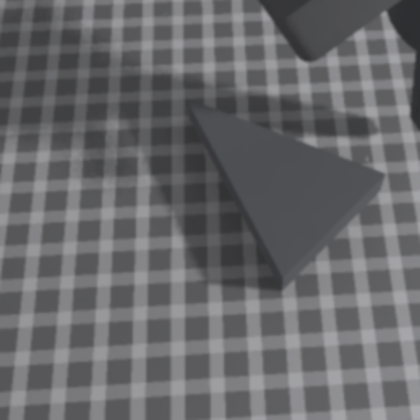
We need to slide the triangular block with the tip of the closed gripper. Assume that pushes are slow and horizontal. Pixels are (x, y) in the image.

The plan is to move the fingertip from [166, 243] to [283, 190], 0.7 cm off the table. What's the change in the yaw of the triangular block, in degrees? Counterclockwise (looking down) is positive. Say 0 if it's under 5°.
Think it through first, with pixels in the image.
In the image, it goes mostly right.
The center of mass is at [282, 188].
The push's line passes through the center of mass.
Pushing right, through the center of mass, slides it with almost no turn.
Answer: 0
